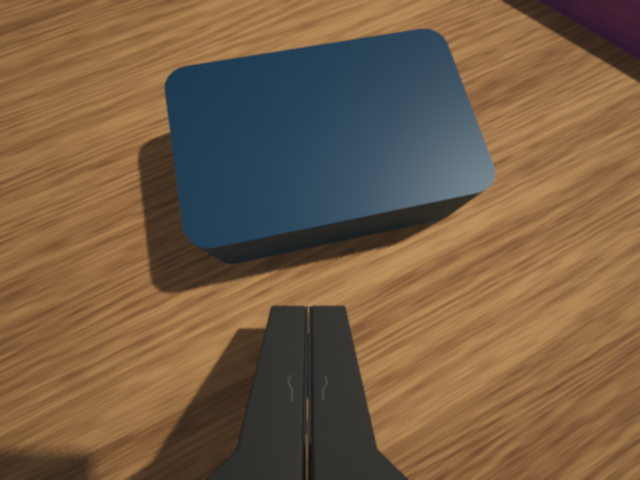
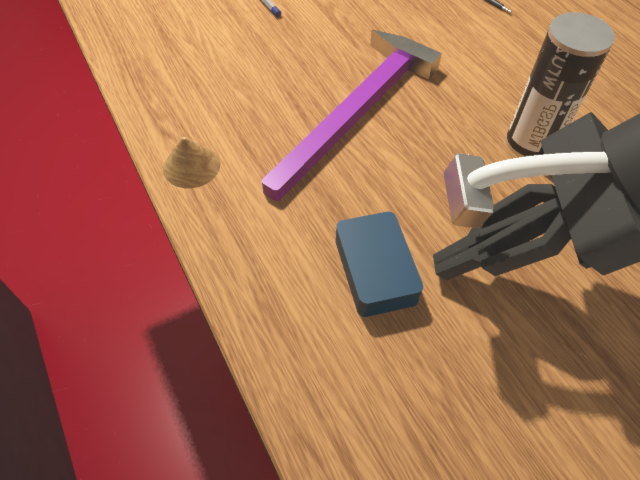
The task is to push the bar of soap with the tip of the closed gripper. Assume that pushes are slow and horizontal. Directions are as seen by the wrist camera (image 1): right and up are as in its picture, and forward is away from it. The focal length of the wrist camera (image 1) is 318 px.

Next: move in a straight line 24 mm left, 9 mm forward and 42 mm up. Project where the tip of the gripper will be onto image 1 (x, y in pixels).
(231, 182)

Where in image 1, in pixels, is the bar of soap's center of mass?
(325, 149)

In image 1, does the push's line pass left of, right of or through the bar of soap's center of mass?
Left of it

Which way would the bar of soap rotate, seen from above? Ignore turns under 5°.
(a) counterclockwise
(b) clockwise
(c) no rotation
b
